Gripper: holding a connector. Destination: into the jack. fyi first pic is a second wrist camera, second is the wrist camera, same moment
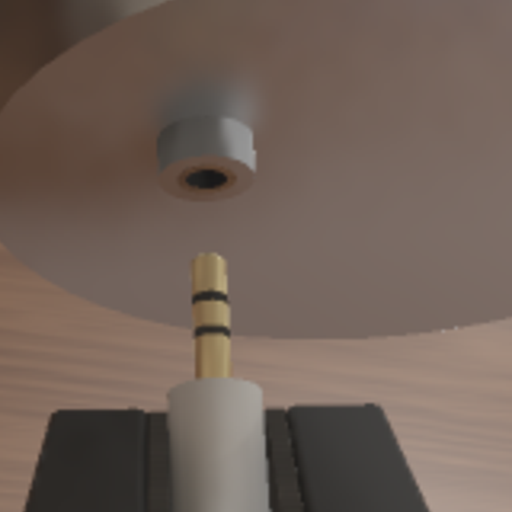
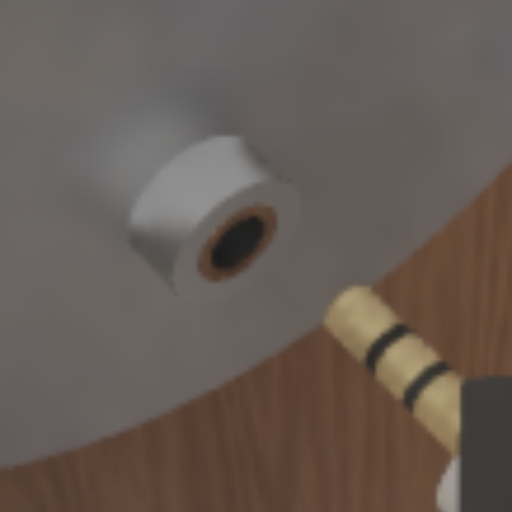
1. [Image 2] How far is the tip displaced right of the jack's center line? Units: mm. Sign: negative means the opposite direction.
1.9
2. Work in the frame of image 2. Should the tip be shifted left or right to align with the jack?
Left
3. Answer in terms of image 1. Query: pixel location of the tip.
(207, 258)
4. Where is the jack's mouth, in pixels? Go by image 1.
(206, 179)
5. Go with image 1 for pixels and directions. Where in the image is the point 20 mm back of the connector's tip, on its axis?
(217, 456)
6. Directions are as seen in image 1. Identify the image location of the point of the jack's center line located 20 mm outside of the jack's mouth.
(214, 366)
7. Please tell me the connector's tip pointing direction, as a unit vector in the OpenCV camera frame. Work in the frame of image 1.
[-0.02, -0.87, 0.50]
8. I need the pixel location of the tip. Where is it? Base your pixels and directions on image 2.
(342, 303)
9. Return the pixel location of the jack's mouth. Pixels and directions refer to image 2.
(238, 242)
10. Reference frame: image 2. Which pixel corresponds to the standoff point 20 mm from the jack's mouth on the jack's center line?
(447, 456)
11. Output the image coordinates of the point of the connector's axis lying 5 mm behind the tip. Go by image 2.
(395, 355)
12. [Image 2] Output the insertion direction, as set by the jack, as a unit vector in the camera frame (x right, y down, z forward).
[-0.67, -0.61, 0.42]
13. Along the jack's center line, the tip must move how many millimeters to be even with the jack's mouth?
7.9 mm
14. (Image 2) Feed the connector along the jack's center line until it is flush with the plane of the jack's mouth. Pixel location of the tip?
(263, 223)
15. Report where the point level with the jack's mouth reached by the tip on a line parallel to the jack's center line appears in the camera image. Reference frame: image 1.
(204, 188)
